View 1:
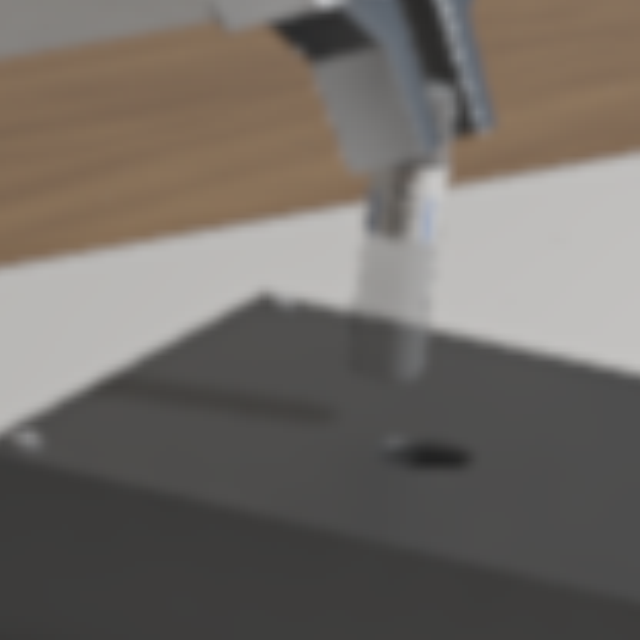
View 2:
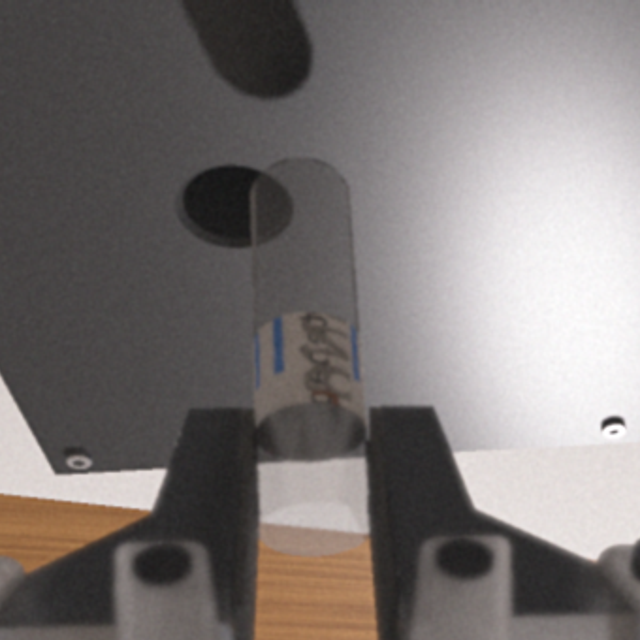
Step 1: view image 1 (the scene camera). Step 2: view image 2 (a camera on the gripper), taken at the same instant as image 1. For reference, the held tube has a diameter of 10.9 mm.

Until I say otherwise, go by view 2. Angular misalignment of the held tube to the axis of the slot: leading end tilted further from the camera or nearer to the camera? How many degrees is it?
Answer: 0°

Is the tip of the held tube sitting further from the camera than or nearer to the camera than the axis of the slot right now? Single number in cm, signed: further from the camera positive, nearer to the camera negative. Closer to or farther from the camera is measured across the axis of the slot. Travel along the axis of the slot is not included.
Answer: -1.17

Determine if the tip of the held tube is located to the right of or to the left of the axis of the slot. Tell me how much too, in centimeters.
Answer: 0.76 cm right

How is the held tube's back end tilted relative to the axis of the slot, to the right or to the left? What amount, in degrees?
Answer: 1° right

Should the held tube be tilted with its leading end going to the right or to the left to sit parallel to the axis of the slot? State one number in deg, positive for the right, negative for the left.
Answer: 1
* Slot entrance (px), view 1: (423, 453)
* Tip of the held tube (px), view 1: (384, 370)
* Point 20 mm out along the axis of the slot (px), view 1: (438, 321)
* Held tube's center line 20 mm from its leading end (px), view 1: (400, 239)
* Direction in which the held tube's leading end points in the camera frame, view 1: [-0.13, 0.95, 0.28]
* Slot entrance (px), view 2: (234, 208)
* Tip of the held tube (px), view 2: (300, 189)
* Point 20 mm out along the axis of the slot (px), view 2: (232, 340)
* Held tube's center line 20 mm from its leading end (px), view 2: (306, 336)
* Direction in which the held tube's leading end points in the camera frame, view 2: [-0.06, -0.88, 0.47]
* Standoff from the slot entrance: 0.80 cm
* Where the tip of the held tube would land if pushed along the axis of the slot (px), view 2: (299, 137)
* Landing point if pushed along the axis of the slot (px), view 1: (378, 423)

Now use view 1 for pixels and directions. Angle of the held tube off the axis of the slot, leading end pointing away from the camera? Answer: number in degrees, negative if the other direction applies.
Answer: -1
